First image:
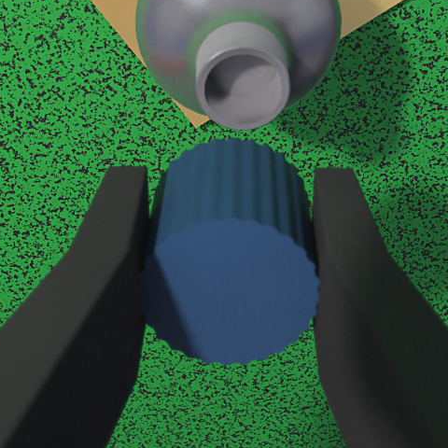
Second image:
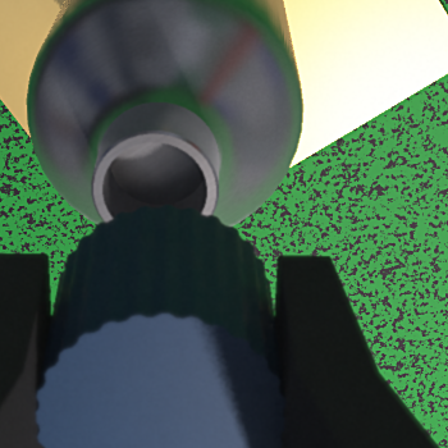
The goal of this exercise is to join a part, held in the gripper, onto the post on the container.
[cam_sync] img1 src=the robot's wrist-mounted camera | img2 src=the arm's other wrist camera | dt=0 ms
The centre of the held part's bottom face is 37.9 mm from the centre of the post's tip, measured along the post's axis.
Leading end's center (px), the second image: [164, 299]
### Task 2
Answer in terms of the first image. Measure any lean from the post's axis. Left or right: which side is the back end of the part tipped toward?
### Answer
Left
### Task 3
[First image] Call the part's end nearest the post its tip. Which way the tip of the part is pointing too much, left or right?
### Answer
It points too much to the right.
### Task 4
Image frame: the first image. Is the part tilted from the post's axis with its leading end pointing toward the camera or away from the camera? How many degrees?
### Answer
Away, 2°
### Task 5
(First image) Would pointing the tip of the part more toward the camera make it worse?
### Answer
No
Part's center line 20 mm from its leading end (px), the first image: [229, 280]
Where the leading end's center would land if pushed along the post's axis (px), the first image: [227, 101]
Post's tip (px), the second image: [154, 191]
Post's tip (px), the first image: [243, 89]
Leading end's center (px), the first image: [231, 206]
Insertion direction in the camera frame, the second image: [0.02, -0.39, 0.92]
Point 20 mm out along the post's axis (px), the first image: [246, 138]
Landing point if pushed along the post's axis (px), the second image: [175, 175]
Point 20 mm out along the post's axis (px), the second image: [147, 250]
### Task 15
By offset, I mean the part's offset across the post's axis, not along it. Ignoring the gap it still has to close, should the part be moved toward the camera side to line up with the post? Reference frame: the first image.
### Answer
Yes
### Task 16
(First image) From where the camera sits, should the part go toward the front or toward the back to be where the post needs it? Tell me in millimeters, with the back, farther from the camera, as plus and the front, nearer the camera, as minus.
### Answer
-2.5 mm
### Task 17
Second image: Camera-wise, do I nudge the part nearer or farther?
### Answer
farther
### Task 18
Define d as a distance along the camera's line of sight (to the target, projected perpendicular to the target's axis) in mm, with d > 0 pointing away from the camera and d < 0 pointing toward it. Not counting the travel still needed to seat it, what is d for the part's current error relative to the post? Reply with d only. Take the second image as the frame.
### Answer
-2.9
